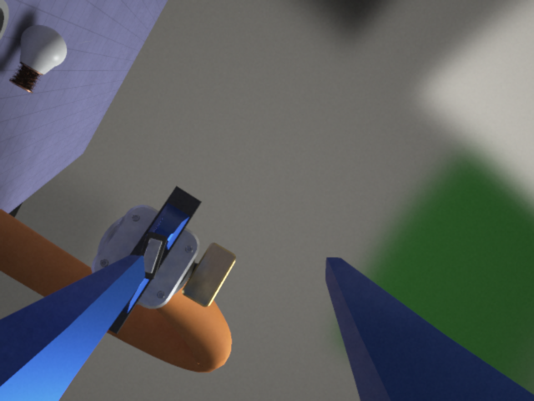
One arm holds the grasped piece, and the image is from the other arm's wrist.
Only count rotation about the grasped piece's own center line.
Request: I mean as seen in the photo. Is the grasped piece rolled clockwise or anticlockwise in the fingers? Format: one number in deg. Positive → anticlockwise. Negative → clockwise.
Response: 15
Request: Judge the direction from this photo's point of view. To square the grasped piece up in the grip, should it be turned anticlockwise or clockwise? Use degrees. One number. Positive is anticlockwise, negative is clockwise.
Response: -15
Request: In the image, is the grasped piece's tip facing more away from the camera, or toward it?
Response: Toward
